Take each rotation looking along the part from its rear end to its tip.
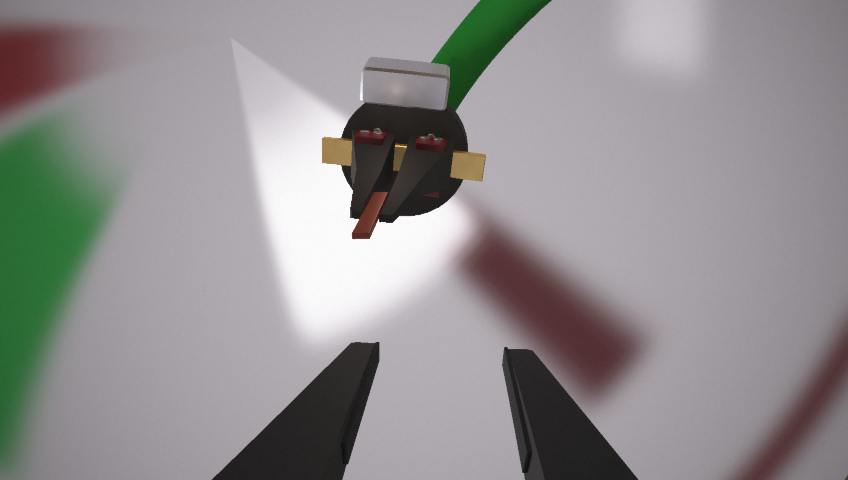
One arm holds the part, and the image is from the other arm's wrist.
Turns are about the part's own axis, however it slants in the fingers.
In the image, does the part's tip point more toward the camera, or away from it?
toward
